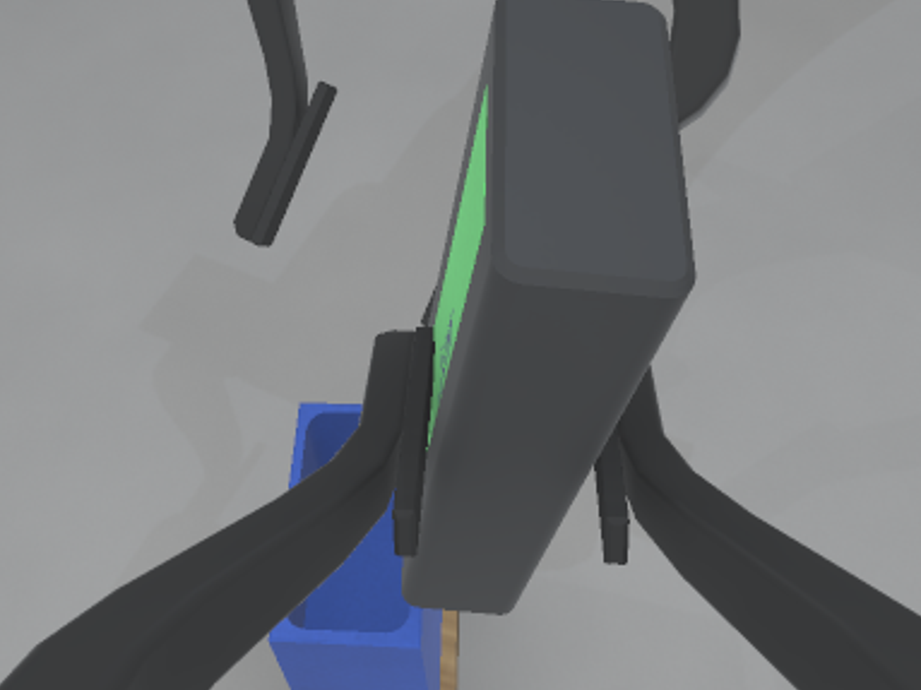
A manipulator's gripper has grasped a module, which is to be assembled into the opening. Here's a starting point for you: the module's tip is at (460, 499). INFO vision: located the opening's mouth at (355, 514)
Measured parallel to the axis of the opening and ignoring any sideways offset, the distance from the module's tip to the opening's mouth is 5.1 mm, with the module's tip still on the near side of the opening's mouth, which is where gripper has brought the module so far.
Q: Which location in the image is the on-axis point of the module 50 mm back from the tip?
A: (517, 332)

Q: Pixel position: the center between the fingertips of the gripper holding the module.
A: (509, 345)

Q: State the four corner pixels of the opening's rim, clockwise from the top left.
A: (308, 411), (420, 414), (409, 634), (281, 628)

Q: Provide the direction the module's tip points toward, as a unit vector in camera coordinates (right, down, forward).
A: [-0.07, 0.62, 0.78]

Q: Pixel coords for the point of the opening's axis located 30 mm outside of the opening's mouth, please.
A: (331, 414)

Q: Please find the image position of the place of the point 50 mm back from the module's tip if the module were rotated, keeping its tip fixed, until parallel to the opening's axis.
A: (445, 302)

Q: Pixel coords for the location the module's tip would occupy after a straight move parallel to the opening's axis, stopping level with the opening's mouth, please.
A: (461, 514)

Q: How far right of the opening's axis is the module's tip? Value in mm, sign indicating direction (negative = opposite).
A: 15

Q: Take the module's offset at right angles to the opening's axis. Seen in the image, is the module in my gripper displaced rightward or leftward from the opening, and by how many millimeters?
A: Rightward, 15 mm

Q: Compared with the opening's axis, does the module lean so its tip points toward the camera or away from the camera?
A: away

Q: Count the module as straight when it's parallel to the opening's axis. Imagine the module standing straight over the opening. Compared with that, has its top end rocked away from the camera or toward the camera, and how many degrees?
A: Toward the camera, 6 degrees.

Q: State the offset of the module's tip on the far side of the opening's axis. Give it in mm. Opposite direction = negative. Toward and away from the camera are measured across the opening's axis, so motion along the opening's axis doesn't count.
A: -3

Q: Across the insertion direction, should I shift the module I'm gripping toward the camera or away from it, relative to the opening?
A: I should shift it away from the camera.

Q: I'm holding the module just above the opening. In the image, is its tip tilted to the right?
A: No

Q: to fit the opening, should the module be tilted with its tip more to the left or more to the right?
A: right
